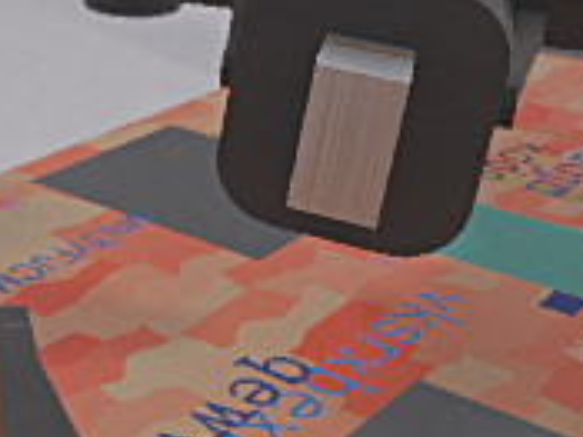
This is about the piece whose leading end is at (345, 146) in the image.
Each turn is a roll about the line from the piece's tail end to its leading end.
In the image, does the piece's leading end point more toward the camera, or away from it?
toward

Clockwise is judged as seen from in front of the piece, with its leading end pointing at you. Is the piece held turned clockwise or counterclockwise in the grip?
clockwise
